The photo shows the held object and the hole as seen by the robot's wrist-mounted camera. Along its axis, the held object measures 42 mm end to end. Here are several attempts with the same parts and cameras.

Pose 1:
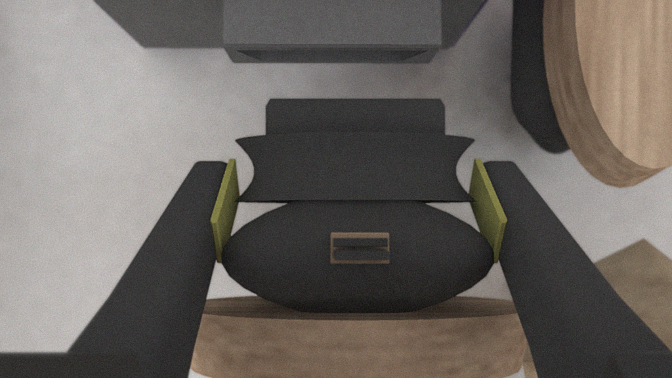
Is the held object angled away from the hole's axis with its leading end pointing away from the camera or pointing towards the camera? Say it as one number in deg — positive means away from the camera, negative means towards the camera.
0

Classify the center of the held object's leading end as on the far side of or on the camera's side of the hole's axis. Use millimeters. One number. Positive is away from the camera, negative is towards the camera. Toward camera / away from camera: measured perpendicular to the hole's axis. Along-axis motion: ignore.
5.0

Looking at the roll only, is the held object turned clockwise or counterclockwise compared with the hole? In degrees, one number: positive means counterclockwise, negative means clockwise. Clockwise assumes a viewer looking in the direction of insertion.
1

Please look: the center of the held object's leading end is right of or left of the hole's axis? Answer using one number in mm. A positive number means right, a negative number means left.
3.6
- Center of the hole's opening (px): (331, 55)
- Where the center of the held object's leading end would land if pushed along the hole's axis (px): (354, 65)

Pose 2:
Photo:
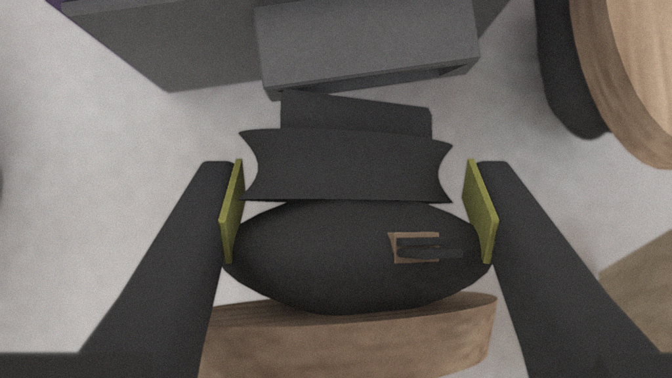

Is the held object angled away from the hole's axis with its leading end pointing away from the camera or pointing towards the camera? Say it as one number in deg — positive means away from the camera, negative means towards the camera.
1

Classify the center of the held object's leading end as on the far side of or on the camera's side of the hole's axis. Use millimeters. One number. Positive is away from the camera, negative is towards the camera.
4.5

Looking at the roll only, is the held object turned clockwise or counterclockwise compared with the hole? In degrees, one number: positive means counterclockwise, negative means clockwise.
-30

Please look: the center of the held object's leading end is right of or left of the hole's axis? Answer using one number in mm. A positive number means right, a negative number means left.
-3.1
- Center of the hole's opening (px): (370, 82)
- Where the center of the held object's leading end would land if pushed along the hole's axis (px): (352, 91)

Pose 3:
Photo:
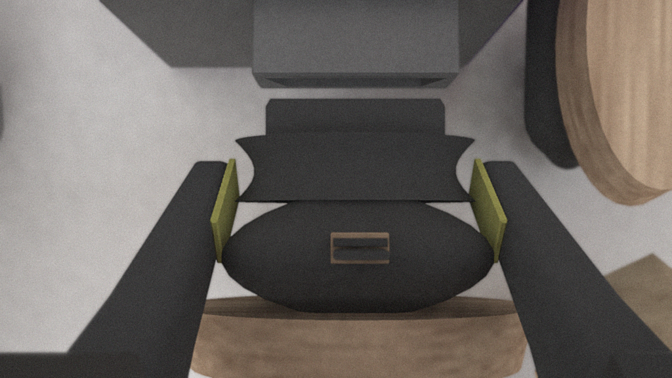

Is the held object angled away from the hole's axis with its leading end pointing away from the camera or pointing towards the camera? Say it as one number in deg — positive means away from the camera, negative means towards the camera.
0

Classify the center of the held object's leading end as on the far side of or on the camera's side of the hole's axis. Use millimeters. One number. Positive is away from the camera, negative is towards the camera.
0.0

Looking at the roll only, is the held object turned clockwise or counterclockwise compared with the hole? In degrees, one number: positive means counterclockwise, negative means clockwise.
0

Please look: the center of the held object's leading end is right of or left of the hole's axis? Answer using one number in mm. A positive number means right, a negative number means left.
0.0
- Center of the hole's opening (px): (354, 82)
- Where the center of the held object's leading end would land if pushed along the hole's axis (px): (354, 82)

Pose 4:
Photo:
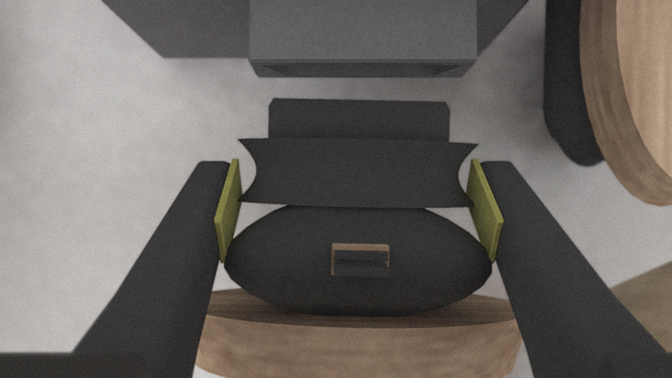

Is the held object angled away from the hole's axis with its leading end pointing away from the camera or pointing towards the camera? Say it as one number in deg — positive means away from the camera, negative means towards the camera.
-5

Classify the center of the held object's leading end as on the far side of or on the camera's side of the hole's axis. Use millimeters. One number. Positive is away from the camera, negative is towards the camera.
6.8

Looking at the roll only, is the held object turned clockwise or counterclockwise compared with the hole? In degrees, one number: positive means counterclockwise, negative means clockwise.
0

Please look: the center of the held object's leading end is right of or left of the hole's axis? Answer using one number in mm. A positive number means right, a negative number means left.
-0.4
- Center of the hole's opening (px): (361, 70)
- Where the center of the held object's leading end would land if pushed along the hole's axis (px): (358, 82)

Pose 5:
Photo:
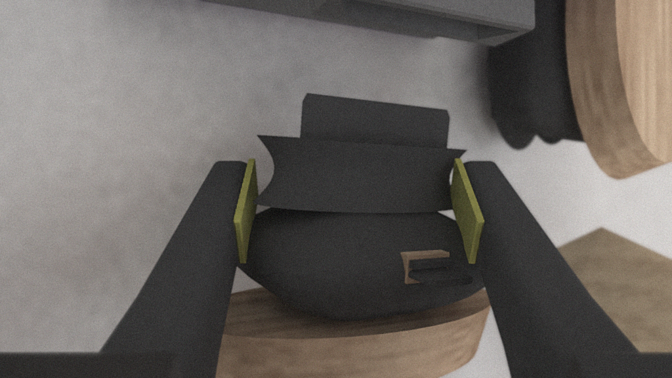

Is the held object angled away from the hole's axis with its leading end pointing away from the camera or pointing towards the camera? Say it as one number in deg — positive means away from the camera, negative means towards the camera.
-9

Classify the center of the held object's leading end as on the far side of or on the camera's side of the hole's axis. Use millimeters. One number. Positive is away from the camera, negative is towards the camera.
10.0

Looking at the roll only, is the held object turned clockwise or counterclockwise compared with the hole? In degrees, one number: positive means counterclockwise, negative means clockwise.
-7

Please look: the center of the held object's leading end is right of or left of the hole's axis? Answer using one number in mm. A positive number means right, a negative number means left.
-7.9
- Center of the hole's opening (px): (426, 22)
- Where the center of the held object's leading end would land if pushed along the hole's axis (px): (373, 47)

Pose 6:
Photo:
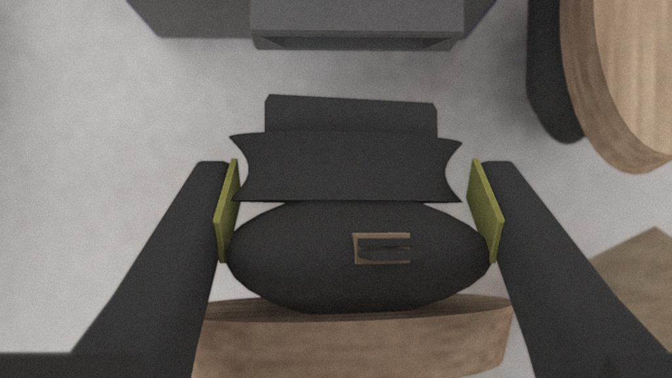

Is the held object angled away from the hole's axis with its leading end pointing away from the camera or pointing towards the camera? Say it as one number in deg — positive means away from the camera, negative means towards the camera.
0

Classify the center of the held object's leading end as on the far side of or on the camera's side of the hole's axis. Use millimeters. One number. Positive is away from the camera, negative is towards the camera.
3.5

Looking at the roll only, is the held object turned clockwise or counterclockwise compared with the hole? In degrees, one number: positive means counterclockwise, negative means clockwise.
-12

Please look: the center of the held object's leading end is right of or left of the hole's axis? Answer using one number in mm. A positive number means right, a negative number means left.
-0.9
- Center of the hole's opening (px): (355, 42)
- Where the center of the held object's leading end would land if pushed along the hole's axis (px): (349, 49)

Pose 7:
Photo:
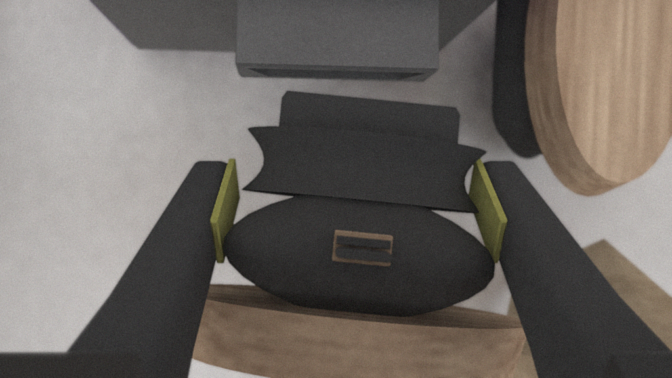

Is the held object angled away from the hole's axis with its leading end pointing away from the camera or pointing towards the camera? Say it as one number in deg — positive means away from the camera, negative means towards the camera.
3

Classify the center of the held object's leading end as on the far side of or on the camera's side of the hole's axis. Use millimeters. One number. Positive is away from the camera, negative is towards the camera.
-1.1

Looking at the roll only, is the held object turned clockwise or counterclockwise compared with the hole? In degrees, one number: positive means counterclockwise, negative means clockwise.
6

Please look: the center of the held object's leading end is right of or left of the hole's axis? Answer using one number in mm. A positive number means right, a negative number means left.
5.6
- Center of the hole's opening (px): (336, 74)
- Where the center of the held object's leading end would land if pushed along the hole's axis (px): (370, 72)

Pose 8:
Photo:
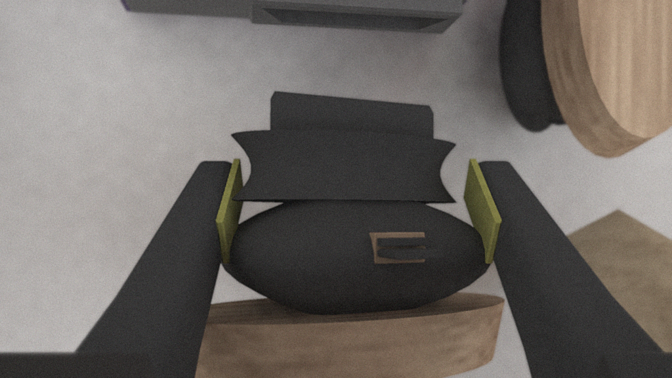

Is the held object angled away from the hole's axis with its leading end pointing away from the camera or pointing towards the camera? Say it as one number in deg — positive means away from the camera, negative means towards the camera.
0

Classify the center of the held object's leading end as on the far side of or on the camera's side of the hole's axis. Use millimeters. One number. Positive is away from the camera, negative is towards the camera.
4.0

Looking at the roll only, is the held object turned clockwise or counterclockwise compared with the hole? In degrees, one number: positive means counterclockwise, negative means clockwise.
-14

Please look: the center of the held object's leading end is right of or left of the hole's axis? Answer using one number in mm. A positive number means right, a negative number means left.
-0.7
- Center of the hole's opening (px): (354, 20)
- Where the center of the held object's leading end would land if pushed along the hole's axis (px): (350, 29)
